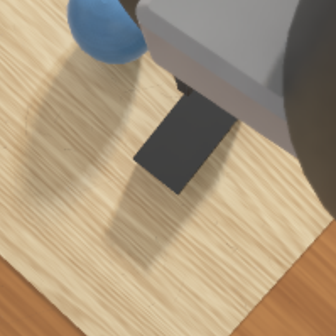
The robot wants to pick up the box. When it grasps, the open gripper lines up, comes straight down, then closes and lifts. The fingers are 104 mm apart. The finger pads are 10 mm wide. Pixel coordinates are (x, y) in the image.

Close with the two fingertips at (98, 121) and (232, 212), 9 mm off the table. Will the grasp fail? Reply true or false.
false
